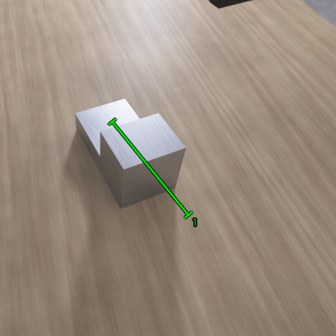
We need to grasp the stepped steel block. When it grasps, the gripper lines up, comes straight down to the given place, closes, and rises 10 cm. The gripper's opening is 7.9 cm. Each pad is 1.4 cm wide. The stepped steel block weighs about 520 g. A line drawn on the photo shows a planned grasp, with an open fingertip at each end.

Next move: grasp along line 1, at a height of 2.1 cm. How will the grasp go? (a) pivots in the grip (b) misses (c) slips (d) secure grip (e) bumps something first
d
